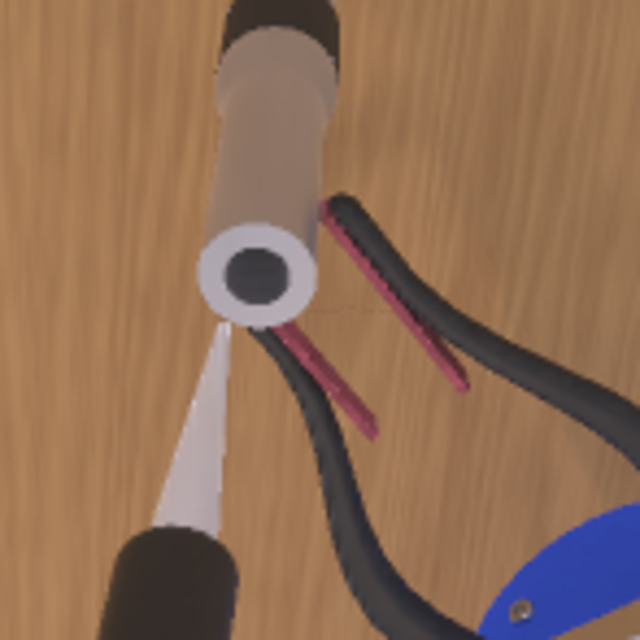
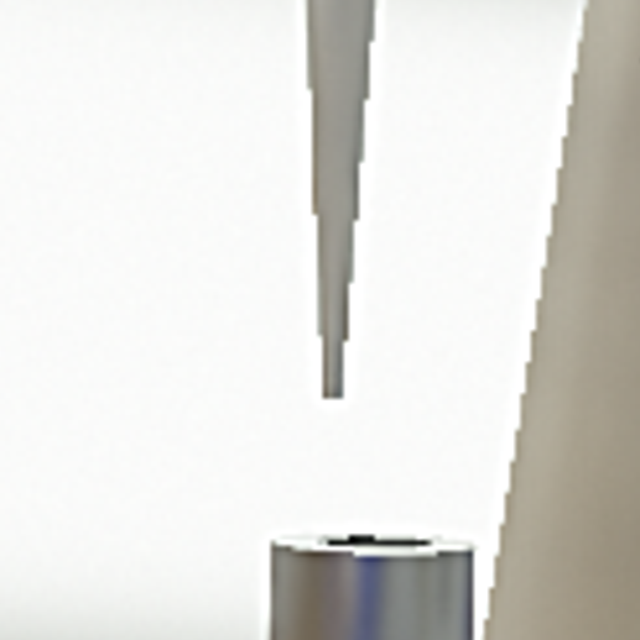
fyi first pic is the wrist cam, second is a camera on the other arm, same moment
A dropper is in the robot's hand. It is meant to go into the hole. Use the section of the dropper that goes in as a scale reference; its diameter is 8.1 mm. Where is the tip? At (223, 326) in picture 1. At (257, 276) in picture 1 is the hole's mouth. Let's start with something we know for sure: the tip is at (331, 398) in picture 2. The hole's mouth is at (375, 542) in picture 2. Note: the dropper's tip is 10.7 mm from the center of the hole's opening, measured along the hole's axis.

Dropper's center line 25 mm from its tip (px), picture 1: (203, 436)
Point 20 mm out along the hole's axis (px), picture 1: (248, 357)
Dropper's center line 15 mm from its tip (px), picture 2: (336, 201)
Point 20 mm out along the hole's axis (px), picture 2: (385, 277)
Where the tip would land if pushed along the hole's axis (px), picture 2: (326, 539)
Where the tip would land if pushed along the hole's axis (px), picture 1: (229, 285)

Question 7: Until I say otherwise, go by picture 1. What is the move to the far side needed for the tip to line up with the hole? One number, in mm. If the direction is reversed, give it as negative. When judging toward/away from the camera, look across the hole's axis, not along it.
-2

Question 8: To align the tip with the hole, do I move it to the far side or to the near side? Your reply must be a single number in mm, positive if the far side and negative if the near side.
-2
